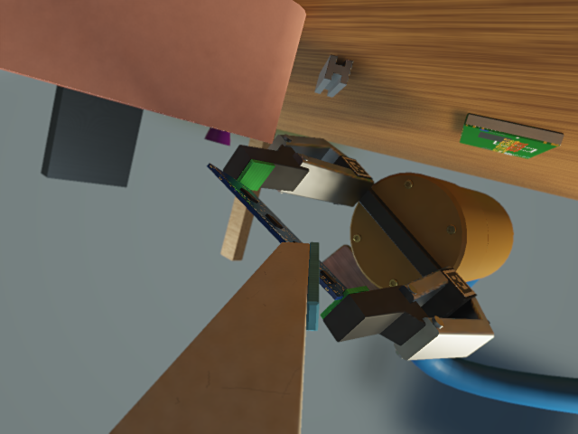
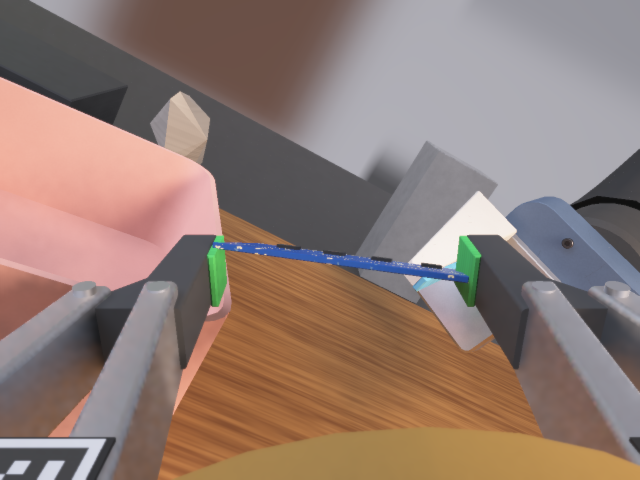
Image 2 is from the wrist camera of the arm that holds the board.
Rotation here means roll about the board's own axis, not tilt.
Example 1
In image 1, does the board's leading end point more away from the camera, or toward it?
toward

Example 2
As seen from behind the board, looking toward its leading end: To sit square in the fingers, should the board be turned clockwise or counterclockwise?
counterclockwise

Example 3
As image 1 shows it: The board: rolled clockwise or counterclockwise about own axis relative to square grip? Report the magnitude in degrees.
counterclockwise, 7°

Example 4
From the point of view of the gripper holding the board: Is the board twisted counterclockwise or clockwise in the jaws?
clockwise

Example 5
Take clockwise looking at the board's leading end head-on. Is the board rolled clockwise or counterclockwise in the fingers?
counterclockwise

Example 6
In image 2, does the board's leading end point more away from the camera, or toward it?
away
